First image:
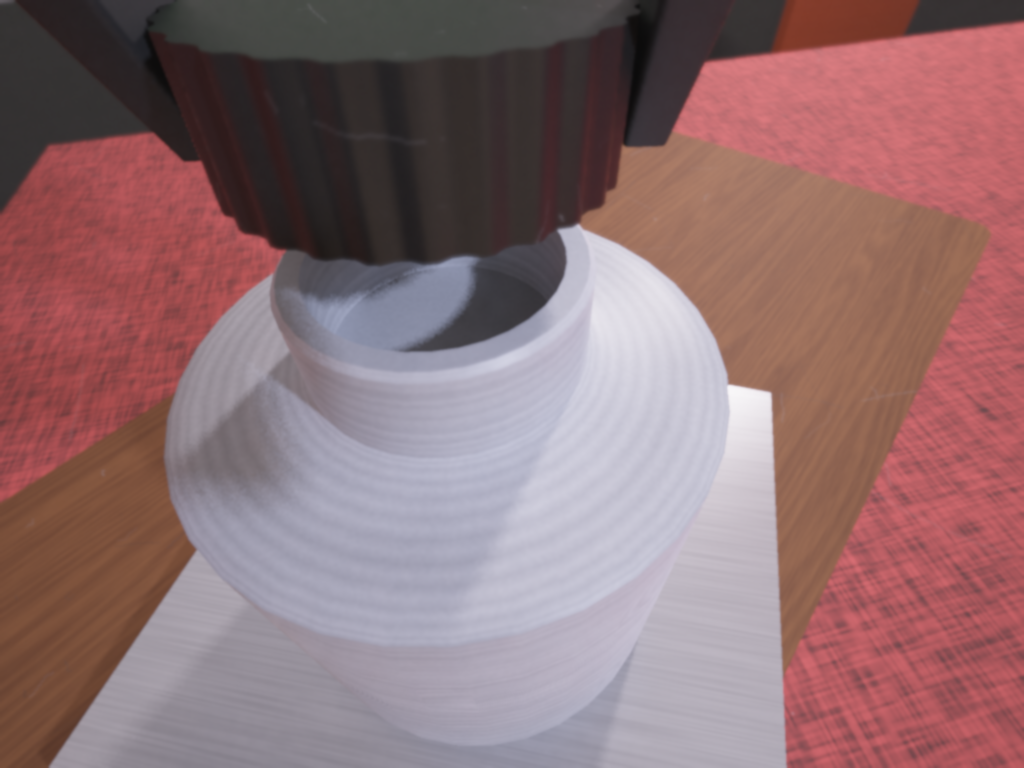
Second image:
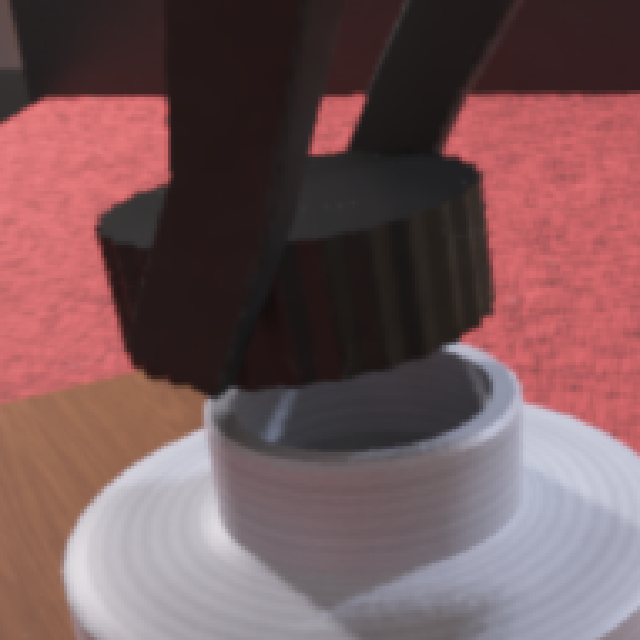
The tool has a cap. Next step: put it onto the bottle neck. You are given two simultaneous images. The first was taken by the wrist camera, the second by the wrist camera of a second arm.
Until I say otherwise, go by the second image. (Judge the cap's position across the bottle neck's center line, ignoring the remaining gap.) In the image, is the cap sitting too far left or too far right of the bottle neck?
Left

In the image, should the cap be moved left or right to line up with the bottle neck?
Right

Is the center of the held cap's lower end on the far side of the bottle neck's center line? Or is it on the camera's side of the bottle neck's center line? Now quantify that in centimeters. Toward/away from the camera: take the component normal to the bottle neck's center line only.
Far side, 0.26 cm

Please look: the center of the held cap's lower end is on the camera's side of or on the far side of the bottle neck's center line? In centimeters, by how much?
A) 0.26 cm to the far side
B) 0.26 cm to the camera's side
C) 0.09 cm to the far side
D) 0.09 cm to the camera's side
A

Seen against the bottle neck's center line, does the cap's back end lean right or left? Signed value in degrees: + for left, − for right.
4

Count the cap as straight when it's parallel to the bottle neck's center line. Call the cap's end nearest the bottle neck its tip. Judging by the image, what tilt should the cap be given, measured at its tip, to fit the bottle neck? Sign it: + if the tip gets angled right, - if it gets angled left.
-4°

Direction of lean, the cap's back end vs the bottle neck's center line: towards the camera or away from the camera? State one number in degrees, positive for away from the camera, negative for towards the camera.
4

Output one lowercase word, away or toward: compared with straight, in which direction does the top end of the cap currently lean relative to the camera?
away
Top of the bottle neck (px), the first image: (434, 257)
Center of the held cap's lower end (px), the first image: (423, 161)
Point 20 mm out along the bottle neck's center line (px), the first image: (410, 117)
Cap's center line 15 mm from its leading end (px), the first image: (409, 37)
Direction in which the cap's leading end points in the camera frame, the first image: [0.00, 0.72, 0.70]
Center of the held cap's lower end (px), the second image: (313, 320)
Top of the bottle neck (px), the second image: (363, 392)
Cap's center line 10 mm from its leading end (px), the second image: (301, 254)
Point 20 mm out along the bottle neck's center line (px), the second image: (352, 265)
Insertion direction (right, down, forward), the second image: [0.02, 0.87, 0.50]
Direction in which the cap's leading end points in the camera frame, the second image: [0.10, 0.89, 0.45]
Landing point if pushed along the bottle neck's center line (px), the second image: (320, 389)
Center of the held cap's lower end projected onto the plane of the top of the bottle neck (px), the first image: (434, 230)
